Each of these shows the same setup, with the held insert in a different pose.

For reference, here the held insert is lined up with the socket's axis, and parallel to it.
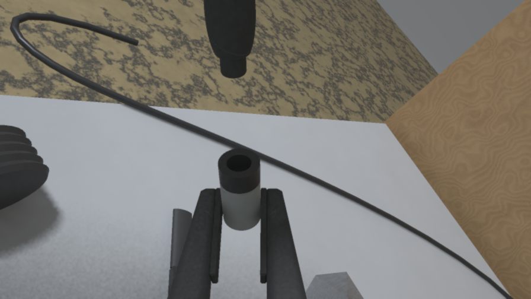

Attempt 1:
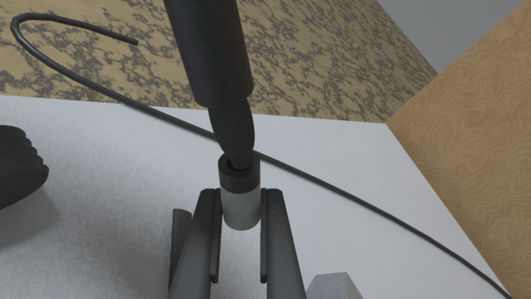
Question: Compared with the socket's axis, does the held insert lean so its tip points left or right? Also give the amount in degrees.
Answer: right, 9 degrees

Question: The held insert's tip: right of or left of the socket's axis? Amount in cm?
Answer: right, 0.11 cm

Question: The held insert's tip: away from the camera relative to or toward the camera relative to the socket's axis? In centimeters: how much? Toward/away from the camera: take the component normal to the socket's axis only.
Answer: toward, 0.08 cm

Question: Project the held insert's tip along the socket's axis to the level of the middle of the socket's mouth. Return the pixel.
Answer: [243, 164]

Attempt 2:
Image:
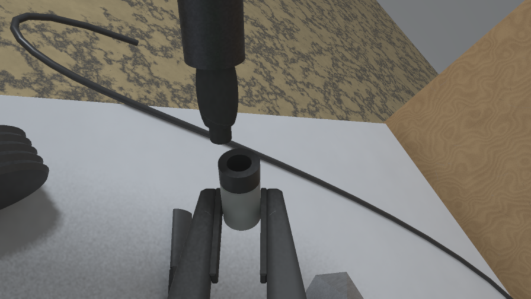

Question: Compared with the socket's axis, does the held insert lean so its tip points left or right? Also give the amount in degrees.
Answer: left, 1 degree

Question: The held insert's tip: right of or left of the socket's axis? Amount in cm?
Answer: left, 0.45 cm

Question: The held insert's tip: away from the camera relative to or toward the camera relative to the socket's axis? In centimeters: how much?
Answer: away, 0.35 cm

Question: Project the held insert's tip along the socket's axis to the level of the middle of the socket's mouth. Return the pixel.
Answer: [222, 155]

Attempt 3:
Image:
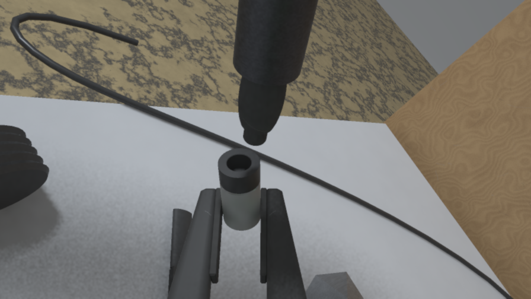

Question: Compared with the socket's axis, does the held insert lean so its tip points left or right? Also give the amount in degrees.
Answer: left, 8 degrees

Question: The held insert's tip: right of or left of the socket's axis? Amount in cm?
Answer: right, 0.45 cm

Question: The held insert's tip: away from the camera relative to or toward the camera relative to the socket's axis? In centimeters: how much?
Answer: toward, 0.30 cm

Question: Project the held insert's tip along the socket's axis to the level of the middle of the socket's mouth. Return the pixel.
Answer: [255, 169]

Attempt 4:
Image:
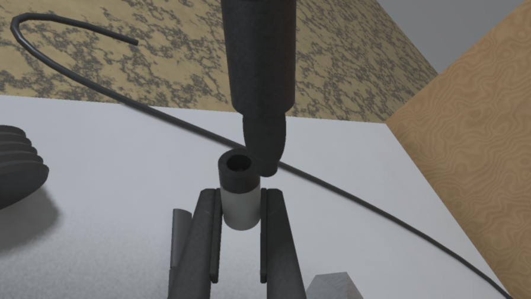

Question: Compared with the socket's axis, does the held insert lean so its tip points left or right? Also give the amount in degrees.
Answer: right, 2 degrees

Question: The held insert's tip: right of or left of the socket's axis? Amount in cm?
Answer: right, 0.75 cm

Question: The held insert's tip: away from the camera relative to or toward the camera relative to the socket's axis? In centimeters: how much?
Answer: toward, 0.44 cm

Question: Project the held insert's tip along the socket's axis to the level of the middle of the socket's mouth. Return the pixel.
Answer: [266, 172]

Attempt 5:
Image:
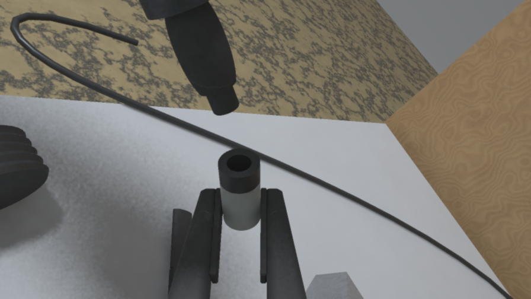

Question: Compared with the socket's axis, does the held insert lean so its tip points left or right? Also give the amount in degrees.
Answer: right, 16 degrees

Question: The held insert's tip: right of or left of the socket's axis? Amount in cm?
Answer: left, 0.21 cm

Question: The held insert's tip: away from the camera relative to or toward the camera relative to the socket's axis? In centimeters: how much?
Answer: toward, 1.08 cm

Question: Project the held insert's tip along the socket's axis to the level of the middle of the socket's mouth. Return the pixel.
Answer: [233, 191]

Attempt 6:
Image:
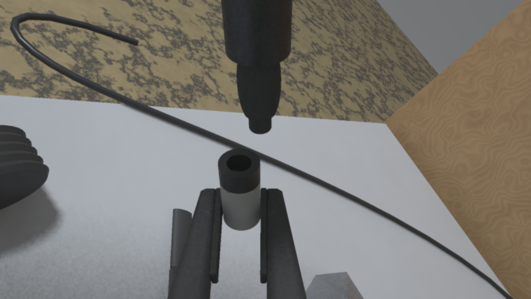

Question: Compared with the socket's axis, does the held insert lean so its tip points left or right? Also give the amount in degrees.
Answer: right, 1 degree

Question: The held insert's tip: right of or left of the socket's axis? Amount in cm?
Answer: right, 0.61 cm

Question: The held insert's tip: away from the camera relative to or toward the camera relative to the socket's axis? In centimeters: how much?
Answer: away, 0.17 cm

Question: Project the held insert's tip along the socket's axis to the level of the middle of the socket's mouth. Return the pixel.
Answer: [260, 157]

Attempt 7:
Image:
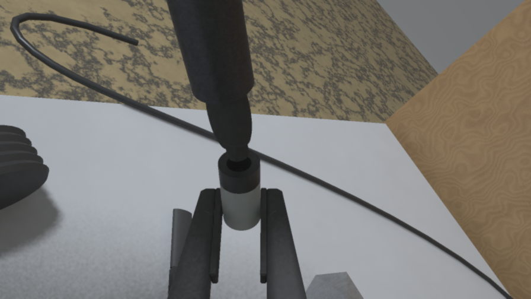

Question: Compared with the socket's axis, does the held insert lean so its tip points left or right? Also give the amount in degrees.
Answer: right, 6 degrees

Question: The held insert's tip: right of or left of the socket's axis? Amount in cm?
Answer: left, 0.01 cm

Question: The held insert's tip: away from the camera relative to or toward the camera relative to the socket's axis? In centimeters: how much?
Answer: 0.00 cm

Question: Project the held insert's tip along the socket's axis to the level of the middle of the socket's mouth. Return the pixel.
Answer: [238, 162]
